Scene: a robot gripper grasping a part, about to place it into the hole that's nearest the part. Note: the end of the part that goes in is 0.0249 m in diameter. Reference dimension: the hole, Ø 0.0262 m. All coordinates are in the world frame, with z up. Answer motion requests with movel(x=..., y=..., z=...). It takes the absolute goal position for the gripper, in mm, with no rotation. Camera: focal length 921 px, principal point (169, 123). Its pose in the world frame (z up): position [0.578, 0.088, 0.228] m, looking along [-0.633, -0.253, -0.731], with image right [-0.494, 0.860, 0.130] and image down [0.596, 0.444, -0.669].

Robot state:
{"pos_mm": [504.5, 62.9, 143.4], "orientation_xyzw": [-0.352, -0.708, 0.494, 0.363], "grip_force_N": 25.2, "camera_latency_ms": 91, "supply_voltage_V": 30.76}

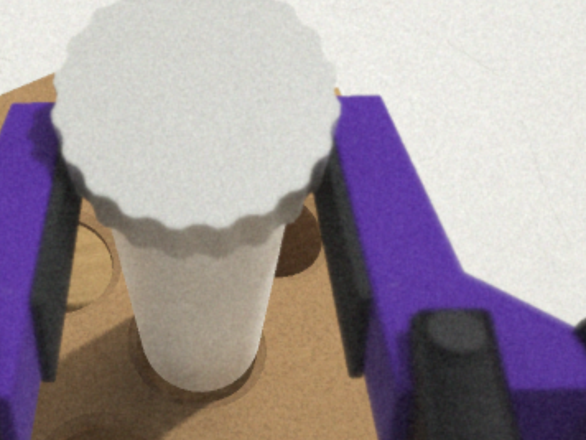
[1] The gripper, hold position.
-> movel(x=504.5, y=62.9, z=143.4)
